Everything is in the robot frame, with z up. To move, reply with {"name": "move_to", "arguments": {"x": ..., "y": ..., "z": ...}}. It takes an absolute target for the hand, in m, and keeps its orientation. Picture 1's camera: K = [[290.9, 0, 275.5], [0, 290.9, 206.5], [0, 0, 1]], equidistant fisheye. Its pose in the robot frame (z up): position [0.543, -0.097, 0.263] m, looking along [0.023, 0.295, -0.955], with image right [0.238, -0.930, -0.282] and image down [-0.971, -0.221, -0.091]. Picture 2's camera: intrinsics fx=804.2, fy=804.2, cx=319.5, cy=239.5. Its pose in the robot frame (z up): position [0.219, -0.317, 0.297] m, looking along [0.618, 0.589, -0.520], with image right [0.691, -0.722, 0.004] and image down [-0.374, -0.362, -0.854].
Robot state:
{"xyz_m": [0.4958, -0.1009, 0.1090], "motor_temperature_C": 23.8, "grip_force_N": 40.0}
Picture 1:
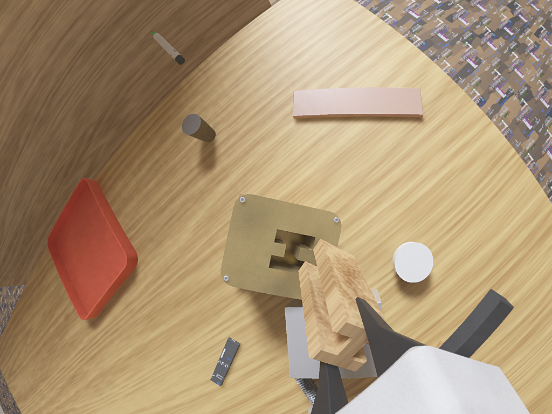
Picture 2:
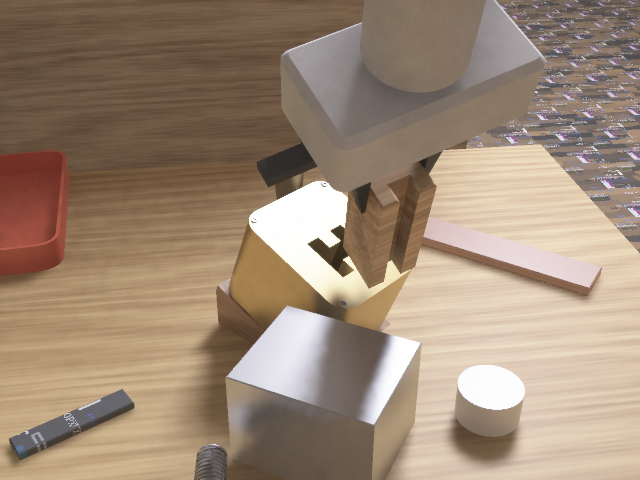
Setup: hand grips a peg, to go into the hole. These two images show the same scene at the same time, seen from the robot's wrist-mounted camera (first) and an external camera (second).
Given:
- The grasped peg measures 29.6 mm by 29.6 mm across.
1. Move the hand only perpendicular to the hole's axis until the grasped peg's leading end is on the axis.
{"name": "move_to", "arguments": {"x": 0.4961, "y": -0.0791, "z": 0.1174}}
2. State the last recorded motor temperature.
23.8 C
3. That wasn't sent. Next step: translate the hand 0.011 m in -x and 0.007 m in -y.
{"name": "move_to", "arguments": {"x": 0.4848, "y": -0.1079, "z": 0.1090}}
